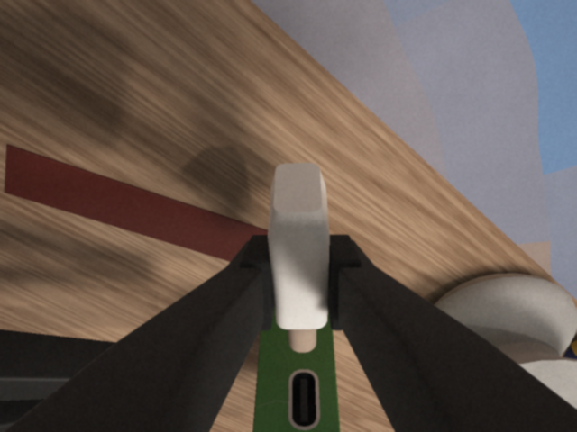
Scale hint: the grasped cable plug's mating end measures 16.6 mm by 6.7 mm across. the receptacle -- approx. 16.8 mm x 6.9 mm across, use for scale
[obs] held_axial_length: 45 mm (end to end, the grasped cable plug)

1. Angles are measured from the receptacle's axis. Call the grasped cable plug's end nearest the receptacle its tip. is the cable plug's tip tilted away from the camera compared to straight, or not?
yes
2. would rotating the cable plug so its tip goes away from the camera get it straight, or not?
no
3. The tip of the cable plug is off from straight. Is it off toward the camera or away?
away
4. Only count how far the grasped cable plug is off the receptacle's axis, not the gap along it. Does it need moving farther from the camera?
No.
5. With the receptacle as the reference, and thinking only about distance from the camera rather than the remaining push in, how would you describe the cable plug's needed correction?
Closer to the camera
